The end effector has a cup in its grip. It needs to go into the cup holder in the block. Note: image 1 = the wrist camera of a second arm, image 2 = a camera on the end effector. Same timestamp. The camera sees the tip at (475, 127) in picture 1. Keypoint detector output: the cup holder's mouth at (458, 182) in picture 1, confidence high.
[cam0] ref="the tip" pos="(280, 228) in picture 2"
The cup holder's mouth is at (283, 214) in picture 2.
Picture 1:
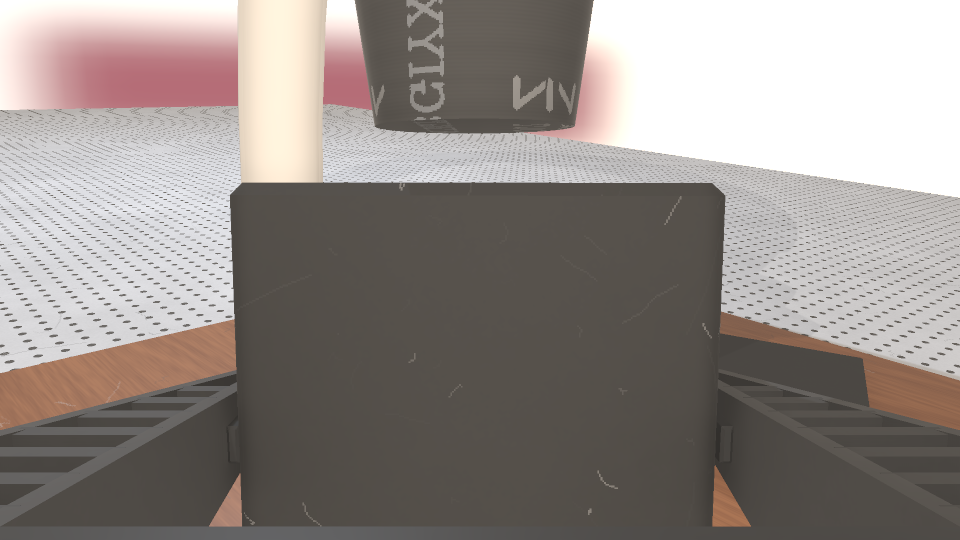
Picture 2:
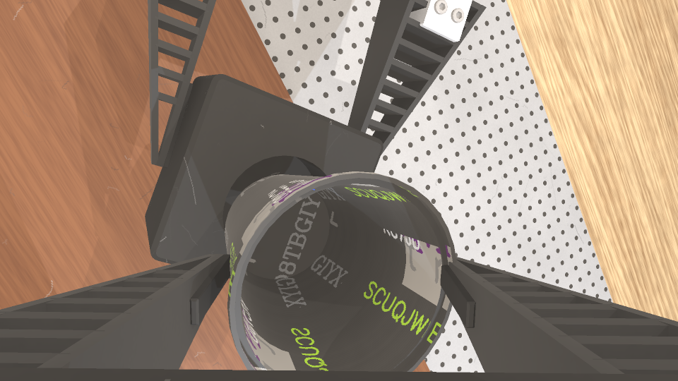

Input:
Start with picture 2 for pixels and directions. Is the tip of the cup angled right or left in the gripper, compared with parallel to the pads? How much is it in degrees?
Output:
Left, 22 degrees
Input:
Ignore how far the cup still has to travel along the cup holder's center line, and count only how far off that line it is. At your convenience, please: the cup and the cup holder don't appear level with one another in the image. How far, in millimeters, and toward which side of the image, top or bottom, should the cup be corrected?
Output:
Toward the top, 1.8 mm
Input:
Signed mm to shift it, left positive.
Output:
-3.5 mm
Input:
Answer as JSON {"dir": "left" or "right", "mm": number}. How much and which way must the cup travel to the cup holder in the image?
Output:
{"dir": "right", "mm": 3.5}
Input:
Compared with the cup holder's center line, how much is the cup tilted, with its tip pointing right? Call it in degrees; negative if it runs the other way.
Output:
0
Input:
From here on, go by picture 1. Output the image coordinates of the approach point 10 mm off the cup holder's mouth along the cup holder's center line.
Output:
(458, 120)
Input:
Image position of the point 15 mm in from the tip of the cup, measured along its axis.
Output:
(474, 33)
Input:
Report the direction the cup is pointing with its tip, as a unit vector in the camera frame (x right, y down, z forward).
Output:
[0.00, 0.99, 0.12]
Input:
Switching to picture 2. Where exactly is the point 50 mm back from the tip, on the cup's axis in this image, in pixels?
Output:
(345, 287)
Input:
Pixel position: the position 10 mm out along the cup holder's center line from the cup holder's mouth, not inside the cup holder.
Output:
(292, 222)
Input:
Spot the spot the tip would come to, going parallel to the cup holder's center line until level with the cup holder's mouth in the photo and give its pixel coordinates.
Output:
(272, 221)
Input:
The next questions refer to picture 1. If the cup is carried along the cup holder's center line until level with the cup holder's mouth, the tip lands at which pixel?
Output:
(475, 182)
